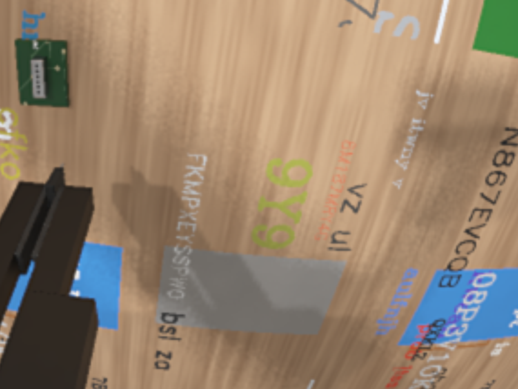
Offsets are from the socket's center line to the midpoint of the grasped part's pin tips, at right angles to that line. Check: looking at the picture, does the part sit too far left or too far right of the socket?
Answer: Too far right
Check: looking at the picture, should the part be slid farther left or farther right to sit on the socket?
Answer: Farther left
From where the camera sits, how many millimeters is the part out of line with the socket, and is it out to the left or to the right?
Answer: 22.0 mm, to the right
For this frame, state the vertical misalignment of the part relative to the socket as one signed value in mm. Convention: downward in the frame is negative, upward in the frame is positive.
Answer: -25.8 mm
